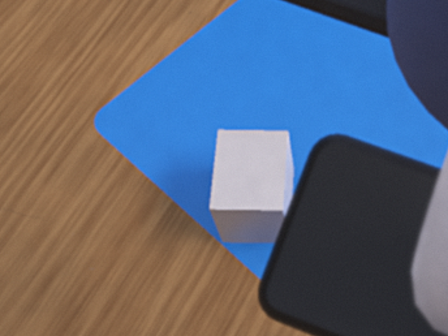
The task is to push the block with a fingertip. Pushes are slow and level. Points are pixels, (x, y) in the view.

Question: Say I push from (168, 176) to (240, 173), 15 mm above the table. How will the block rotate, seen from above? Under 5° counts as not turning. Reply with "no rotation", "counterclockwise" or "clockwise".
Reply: clockwise
